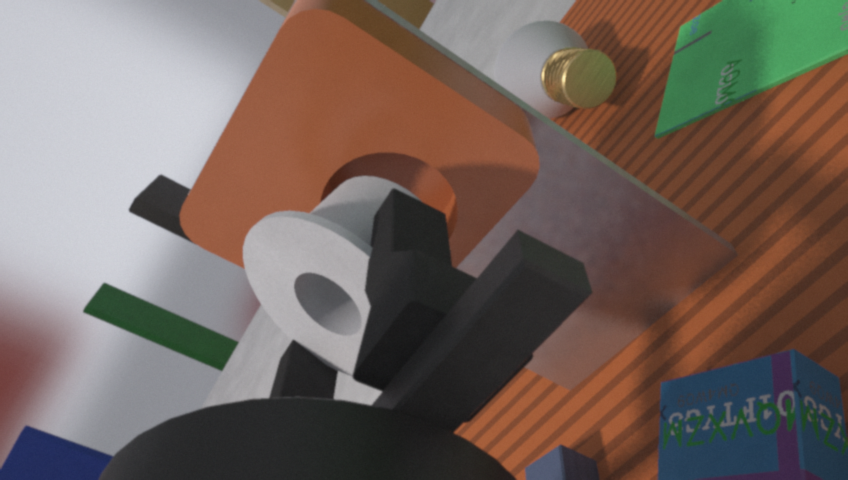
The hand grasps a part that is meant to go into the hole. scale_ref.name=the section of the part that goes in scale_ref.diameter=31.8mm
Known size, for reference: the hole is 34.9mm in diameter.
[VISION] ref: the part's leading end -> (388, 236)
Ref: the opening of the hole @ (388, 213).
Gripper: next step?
Swing the part's tail end 28° right and 8° closer to the camera, pivoting on its leading end. Move the part 5.2 mm farther from the camera. Then push it straight in.
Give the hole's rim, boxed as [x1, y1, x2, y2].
[320, 152, 457, 266]
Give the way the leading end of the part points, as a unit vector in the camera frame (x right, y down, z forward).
[0.48, -0.58, 0.66]
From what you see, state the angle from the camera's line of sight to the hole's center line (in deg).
34
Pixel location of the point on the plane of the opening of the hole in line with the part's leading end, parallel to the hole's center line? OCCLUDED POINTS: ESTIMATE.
(392, 196)
